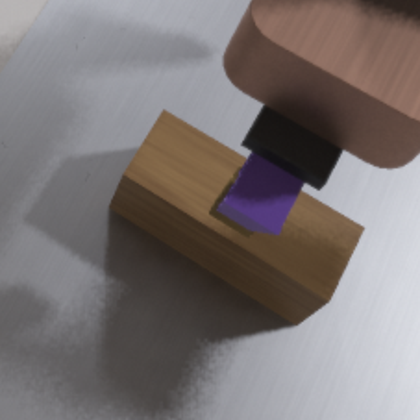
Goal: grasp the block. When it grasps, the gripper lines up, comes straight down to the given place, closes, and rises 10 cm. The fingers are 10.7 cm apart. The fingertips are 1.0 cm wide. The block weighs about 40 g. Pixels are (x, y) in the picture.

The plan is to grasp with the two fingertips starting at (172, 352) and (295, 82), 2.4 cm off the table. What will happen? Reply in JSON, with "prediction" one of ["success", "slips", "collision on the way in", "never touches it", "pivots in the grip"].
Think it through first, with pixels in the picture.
Way in: clear.
The fingers overlap it by 0.9 cm from their tips.
Width at the pads: 2.8 cm
Once gripped, the pads press on it head-on.
Weight: about 40 g
Center of mass: (229, 216), 0.1 cm horizontally from the middle of where it's gripped
The pads can hold that.
Answer: {"prediction": "success"}
